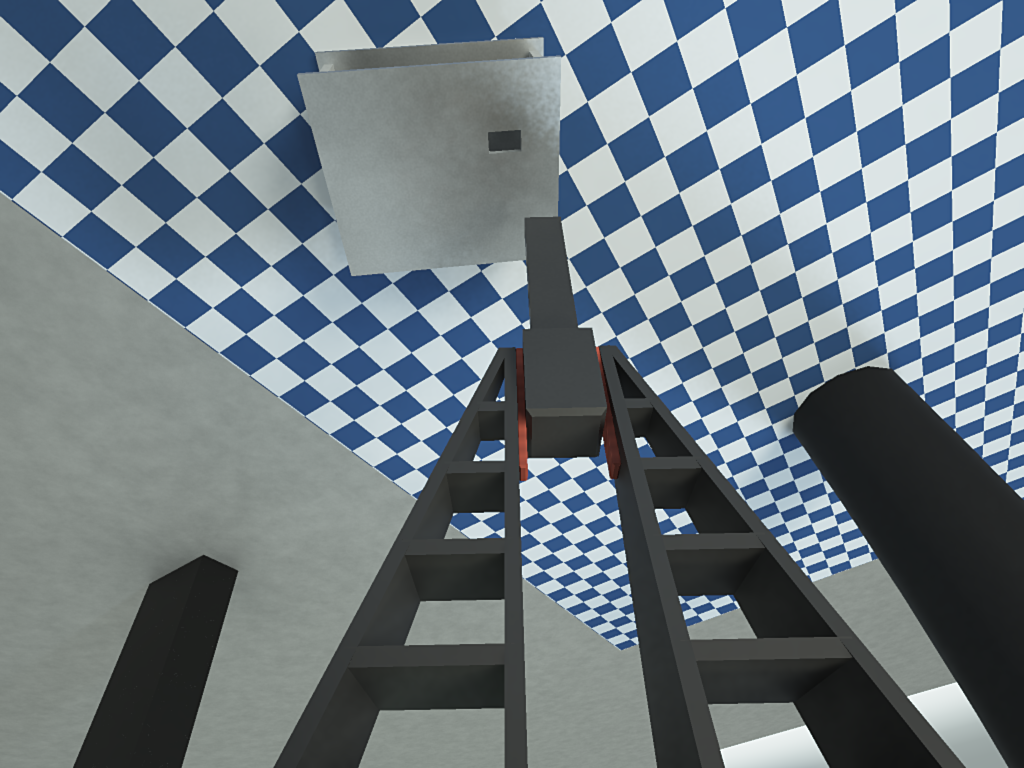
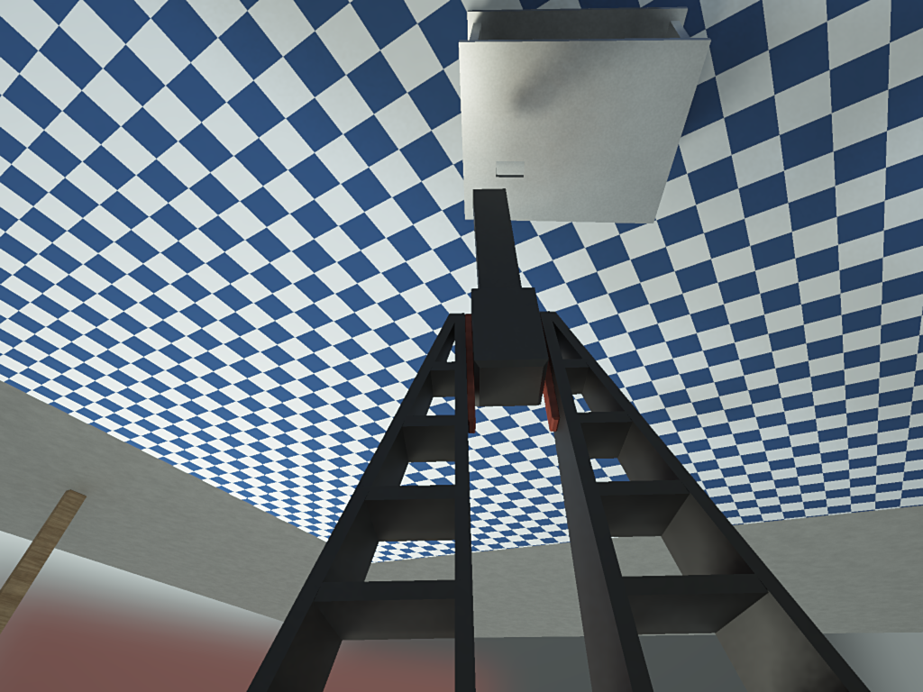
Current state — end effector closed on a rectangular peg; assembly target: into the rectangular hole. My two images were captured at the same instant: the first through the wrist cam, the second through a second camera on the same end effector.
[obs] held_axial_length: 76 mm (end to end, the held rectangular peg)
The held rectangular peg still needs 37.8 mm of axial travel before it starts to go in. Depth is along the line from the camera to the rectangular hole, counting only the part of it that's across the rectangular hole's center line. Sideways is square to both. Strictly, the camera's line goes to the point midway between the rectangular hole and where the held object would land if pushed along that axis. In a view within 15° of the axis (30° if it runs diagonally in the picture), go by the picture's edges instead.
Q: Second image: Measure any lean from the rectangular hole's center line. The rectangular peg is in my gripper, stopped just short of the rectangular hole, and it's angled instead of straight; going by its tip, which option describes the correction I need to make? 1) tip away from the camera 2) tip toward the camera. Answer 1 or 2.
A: 2
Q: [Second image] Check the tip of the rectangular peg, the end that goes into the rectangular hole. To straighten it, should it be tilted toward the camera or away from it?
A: Toward the camera
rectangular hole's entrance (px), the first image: [504, 141]
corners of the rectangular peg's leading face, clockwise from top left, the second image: [474, 189], [504, 189], [503, 204], [474, 204]
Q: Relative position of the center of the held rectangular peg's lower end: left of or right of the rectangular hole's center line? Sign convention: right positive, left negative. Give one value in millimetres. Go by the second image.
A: -6.4
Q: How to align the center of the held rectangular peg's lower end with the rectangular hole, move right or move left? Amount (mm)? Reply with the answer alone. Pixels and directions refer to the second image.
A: 6.4 mm right
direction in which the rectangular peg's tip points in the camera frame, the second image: [-0.01, -0.71, 0.70]
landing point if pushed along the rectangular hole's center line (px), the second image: [494, 139]
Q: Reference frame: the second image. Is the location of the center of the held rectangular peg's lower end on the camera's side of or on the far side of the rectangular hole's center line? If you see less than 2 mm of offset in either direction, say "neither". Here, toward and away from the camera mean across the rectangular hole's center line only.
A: camera's side
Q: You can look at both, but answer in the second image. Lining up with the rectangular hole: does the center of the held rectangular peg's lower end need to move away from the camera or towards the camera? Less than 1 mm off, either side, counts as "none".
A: away
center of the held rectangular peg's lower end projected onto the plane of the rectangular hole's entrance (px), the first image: [524, 176]
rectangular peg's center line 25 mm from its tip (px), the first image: [547, 276]
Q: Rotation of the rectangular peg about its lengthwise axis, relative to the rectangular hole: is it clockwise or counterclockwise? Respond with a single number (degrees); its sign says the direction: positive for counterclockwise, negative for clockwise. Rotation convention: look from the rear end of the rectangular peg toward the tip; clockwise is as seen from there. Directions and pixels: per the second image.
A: -1.0
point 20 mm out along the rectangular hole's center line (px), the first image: [512, 163]
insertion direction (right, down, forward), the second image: [0.09, -0.75, 0.65]
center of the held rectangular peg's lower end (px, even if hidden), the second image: [489, 197]
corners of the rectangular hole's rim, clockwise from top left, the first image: [487, 132], [521, 129], [521, 151], [489, 153]
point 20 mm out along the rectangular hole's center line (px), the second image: [508, 198]
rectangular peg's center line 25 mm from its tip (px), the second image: [493, 242]
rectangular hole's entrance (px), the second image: [509, 169]
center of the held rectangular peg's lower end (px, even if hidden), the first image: [542, 225]
